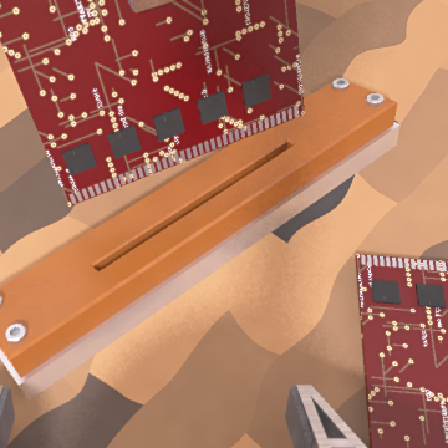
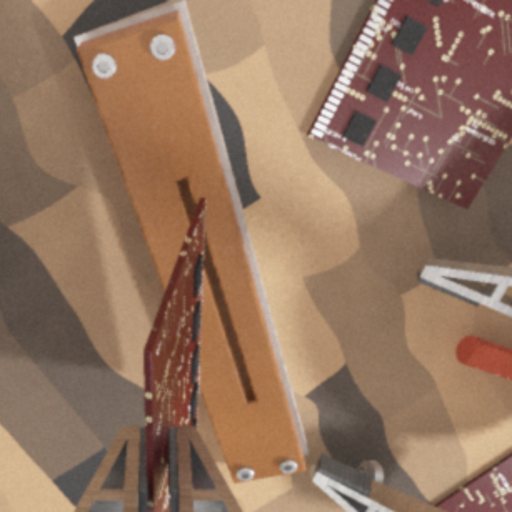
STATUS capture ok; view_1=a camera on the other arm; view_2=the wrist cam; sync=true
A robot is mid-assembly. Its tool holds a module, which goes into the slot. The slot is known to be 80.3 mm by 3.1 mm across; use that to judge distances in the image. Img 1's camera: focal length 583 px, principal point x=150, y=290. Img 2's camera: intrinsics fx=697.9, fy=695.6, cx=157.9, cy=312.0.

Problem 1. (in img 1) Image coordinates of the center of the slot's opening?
x=199, y=200
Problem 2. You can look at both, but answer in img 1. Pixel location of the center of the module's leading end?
x=187, y=159
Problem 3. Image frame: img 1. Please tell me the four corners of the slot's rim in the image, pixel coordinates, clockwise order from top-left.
x=93, y=263, x=286, y=140, x=293, y=144, x=99, y=269
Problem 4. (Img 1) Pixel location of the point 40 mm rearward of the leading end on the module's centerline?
x=156, y=28
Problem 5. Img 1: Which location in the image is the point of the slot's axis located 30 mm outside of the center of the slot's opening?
x=188, y=119
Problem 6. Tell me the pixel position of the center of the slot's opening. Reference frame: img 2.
x=219, y=302
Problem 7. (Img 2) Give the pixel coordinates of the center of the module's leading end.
x=198, y=323
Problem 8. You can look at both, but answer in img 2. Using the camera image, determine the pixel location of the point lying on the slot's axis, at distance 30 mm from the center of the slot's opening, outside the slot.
x=221, y=361
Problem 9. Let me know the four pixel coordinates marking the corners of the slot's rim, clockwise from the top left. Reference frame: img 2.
x=176, y=183, x=187, y=180, x=255, y=400, x=246, y=402
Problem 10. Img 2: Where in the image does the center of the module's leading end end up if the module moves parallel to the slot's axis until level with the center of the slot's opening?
x=199, y=301
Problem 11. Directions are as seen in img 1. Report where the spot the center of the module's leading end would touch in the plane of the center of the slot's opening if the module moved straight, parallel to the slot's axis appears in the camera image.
x=192, y=189
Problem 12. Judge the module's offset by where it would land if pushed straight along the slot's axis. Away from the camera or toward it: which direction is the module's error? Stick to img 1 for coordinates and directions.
Away from the camera.
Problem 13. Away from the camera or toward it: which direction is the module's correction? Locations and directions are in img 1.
Toward the camera.
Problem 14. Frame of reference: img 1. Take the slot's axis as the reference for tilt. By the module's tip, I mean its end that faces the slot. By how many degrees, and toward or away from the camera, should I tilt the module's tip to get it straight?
8 degrees, away from the camera.
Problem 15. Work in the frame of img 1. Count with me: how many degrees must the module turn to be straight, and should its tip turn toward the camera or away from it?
8 degrees, away from the camera.
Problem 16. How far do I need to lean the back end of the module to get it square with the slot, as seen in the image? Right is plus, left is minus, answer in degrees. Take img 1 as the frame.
5°
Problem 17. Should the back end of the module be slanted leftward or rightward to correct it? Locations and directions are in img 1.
It should be slanted rightward.
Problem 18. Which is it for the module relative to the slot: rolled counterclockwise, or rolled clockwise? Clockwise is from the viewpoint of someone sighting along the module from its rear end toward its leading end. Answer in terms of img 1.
Clockwise
